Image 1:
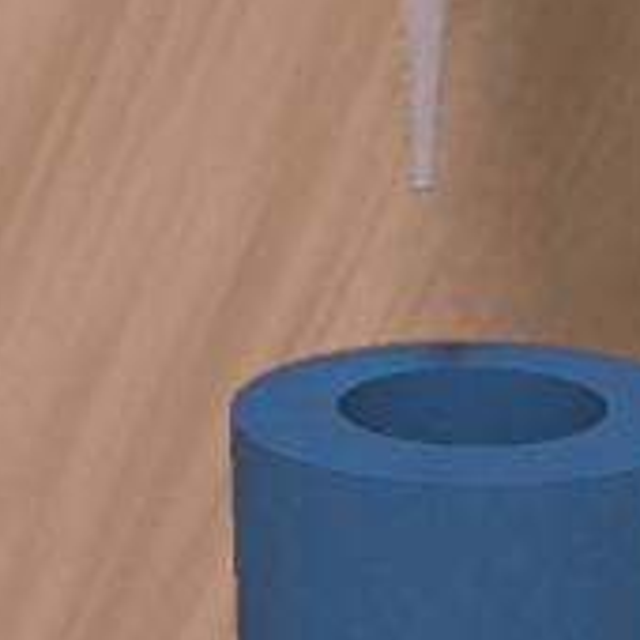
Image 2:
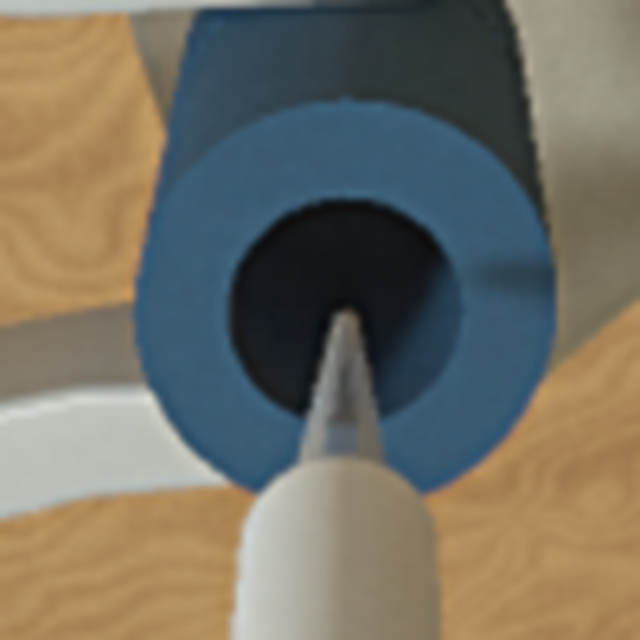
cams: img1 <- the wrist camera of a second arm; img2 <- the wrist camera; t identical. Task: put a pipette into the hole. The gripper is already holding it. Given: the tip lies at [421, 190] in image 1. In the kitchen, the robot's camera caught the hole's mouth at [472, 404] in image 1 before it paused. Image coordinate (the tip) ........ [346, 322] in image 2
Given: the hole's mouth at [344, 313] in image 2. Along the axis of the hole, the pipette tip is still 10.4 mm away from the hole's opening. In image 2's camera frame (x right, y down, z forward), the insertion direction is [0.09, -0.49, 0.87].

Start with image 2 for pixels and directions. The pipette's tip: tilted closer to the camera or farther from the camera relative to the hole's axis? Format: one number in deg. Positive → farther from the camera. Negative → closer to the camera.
0
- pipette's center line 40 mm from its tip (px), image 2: [338, 597]
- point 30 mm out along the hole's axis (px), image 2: [338, 495]
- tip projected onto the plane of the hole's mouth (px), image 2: [347, 266]
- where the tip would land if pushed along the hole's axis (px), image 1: [417, 401]
